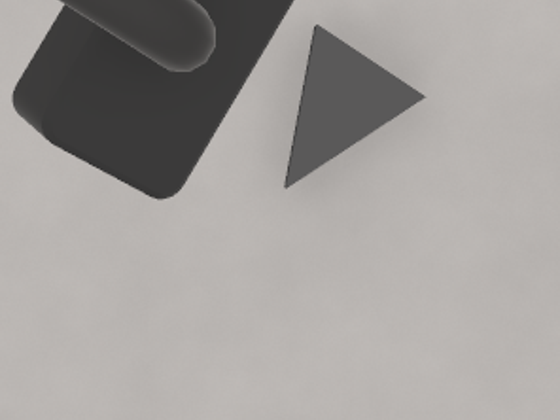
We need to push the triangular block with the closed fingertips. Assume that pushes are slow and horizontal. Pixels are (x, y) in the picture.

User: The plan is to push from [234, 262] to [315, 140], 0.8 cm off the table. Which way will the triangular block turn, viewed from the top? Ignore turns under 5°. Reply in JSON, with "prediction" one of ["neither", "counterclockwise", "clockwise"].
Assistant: {"prediction": "neither"}

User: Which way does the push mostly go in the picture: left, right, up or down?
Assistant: up
